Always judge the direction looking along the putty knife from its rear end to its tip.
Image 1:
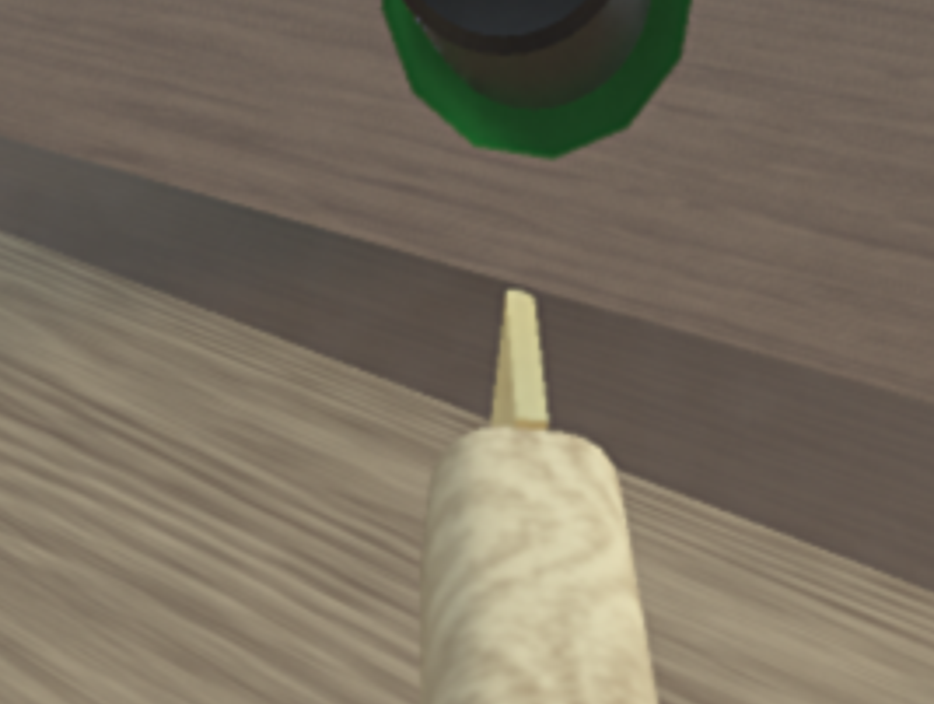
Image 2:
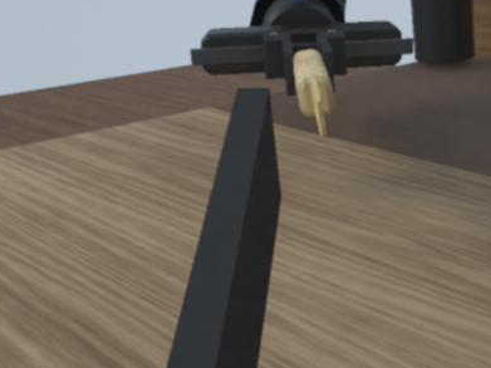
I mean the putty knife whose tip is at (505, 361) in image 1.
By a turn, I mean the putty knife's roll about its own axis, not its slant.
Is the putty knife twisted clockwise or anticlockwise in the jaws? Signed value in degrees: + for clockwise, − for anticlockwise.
5.9
